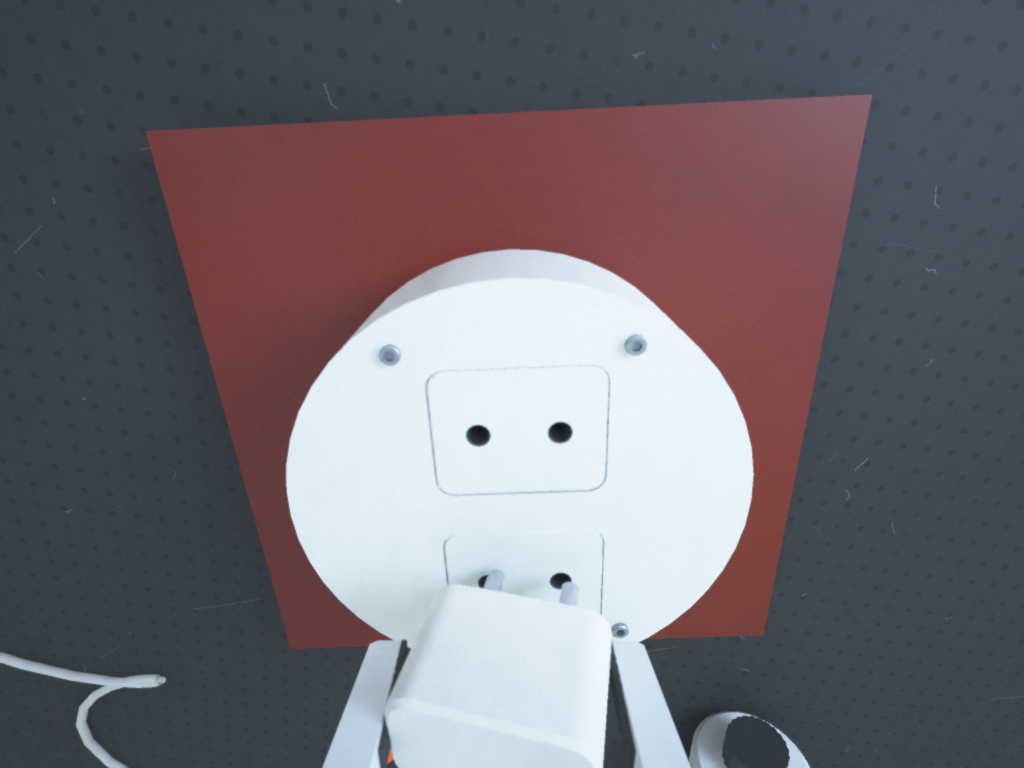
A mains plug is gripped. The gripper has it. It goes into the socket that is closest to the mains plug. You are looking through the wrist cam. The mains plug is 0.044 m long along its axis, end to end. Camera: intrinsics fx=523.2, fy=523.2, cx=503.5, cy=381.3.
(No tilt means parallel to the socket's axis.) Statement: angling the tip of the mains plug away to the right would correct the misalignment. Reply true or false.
false
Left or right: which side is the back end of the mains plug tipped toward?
Left
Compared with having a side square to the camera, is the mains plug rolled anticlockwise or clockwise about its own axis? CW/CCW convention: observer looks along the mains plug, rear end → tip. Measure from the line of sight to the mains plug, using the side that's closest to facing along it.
anticlockwise
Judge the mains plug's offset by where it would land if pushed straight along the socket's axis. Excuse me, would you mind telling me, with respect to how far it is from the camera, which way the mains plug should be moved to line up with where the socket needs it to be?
Farther from the camera
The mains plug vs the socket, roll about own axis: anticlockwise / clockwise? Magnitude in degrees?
clockwise, 2°
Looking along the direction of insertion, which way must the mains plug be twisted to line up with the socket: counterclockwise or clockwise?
counterclockwise
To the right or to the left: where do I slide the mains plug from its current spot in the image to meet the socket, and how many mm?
To the left, 2.3 mm
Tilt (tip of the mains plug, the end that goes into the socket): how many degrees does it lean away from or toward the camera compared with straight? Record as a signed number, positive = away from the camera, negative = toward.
-2°
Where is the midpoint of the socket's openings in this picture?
[524, 582]
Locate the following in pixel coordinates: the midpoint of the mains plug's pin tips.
[533, 580]
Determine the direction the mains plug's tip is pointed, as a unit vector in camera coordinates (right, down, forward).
[0.24, -0.42, 0.88]
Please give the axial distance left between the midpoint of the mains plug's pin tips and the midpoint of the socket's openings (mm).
3.8 mm
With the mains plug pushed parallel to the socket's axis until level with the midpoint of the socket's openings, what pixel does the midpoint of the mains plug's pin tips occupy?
[532, 569]
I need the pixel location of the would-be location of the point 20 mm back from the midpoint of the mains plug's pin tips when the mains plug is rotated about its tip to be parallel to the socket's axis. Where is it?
[537, 647]
